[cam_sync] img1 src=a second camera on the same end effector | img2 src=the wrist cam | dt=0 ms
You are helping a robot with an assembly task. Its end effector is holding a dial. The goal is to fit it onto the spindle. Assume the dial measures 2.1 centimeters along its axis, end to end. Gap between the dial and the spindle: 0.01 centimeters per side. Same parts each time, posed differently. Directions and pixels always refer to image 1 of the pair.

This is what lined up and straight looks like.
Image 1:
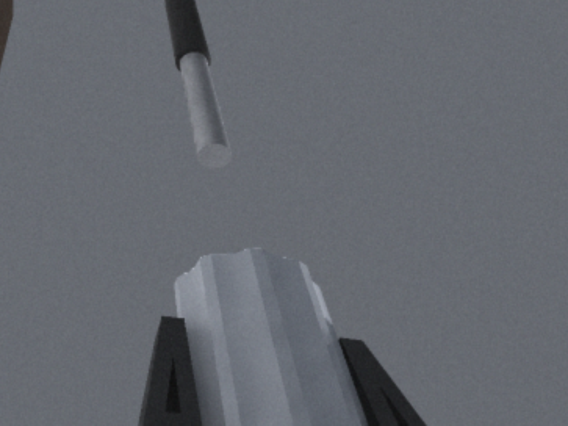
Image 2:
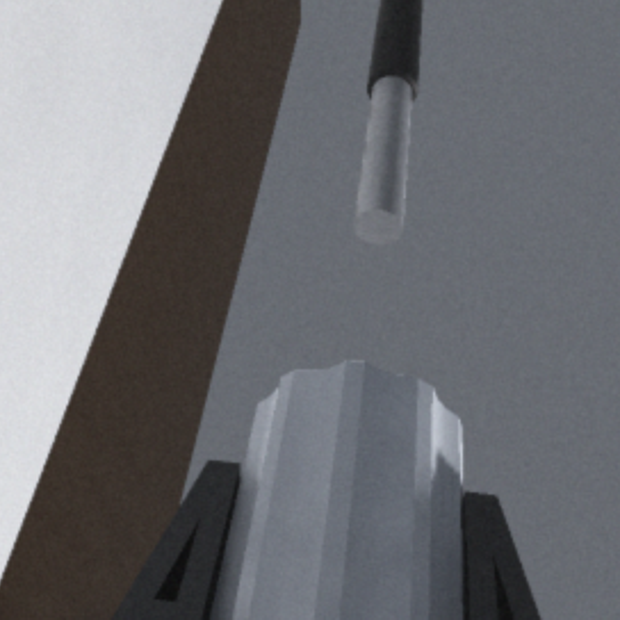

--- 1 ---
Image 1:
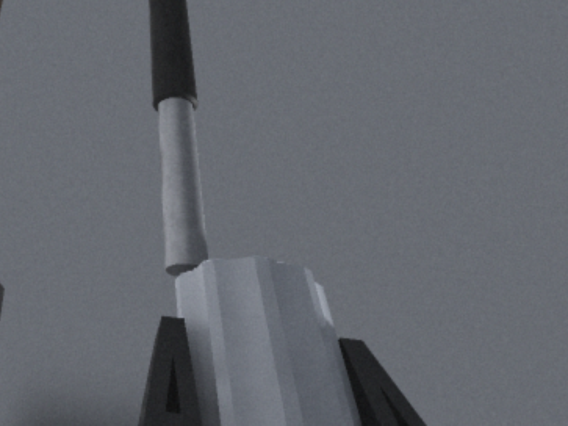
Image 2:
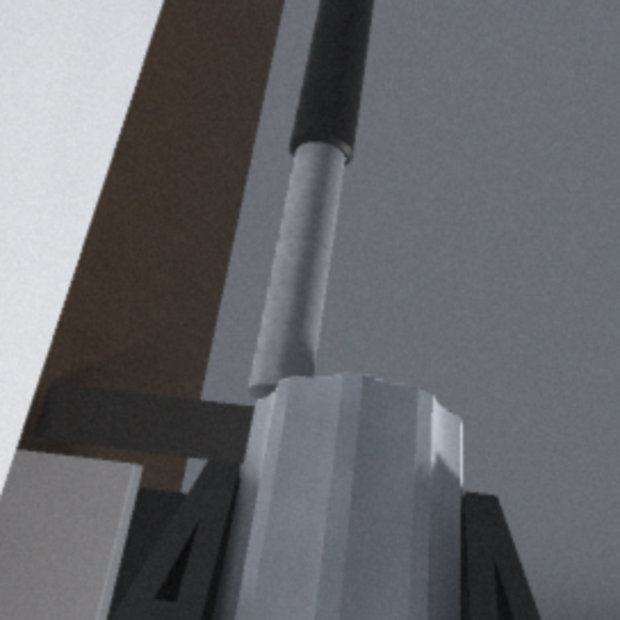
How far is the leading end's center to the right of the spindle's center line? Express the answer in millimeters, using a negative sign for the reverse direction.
8.4

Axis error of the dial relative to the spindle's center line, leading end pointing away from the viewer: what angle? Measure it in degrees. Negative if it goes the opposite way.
5
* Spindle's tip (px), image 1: [187, 271]
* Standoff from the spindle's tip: 1.3 mm

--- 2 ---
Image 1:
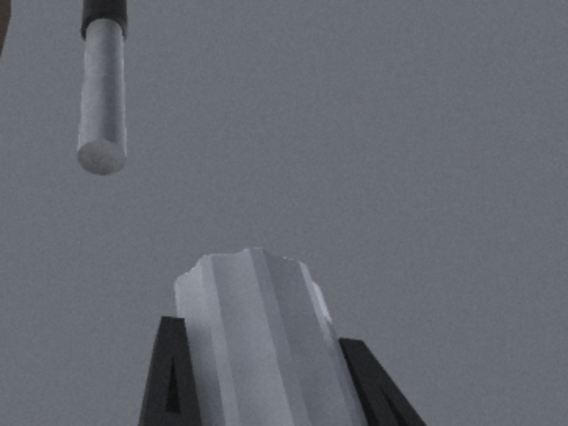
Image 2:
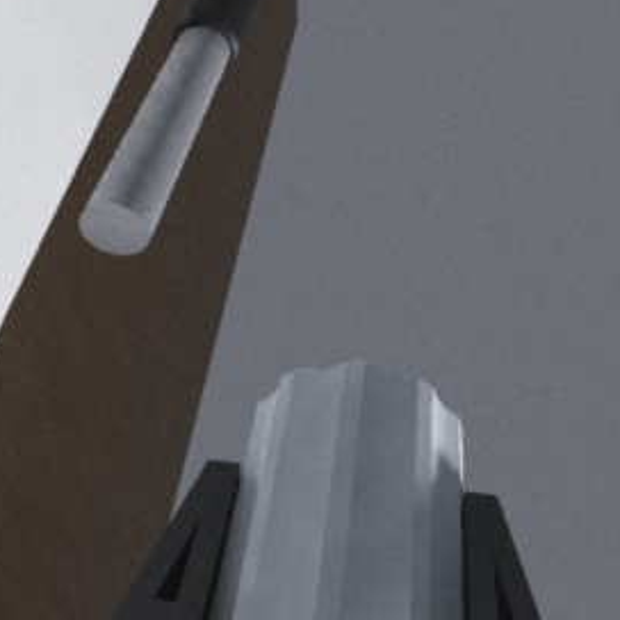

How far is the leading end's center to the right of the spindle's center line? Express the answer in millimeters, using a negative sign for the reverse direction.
17.8

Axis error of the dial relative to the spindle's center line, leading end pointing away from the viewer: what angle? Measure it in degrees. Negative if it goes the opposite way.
0
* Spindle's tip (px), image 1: [101, 158]
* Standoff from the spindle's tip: 1.5 mm
